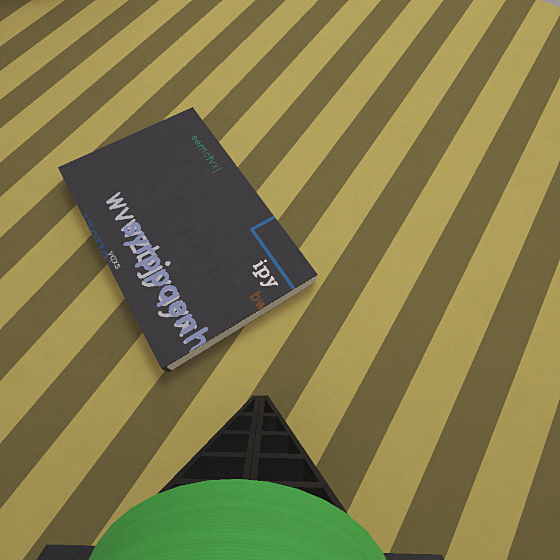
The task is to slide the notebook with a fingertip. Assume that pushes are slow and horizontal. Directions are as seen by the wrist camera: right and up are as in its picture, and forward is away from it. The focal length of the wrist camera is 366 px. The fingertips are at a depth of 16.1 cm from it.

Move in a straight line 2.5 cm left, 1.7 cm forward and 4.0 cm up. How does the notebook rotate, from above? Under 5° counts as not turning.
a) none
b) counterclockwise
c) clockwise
a

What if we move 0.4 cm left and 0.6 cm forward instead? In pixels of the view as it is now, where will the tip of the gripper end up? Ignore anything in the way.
(252, 398)
